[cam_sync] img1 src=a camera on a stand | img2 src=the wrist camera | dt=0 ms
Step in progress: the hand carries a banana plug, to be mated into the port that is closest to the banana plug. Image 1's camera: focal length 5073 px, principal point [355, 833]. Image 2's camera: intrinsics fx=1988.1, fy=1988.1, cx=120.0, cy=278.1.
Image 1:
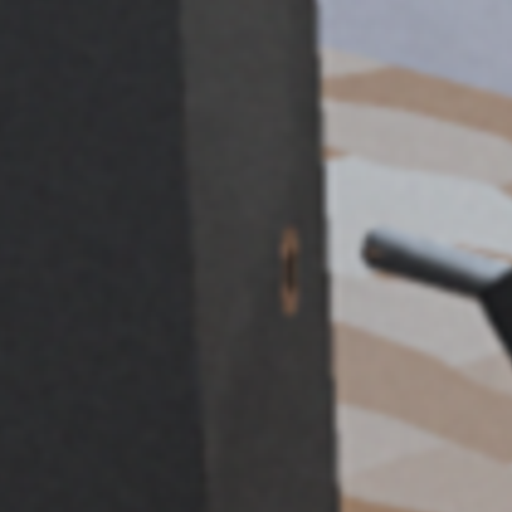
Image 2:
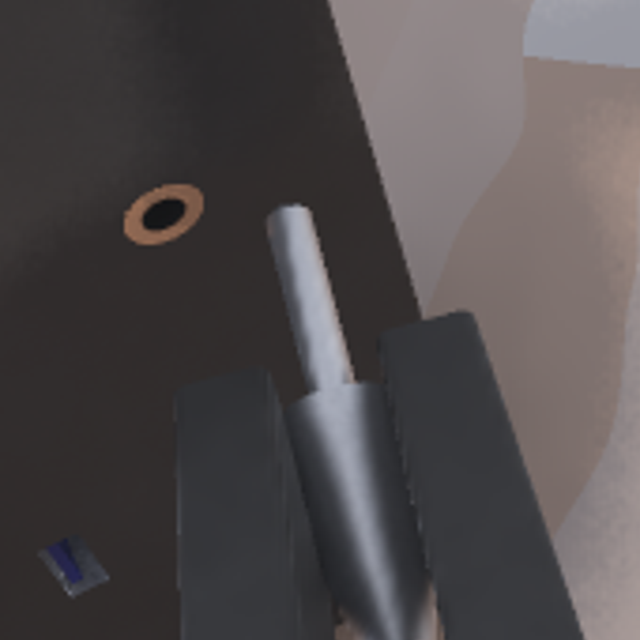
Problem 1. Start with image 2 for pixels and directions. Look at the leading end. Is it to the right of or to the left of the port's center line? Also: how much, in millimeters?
Right, 9.6 mm

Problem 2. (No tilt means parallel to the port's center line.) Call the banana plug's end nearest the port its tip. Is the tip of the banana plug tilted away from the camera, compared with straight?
No

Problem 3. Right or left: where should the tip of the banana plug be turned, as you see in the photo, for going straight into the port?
left

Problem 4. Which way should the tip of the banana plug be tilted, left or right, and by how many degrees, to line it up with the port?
Left, 13 degrees
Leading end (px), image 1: [367, 244]
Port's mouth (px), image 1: [289, 271]
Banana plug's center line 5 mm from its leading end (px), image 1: [421, 260]
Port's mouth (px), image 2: [163, 214]
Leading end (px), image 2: [285, 210]
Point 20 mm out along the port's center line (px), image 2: [250, 388]
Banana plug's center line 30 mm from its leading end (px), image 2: [371, 541]
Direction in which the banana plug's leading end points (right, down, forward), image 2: [-0.20, -0.91, 0.37]
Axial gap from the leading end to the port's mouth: 5.1 mm
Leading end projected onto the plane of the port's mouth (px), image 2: [263, 168]
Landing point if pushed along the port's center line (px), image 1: [309, 244]
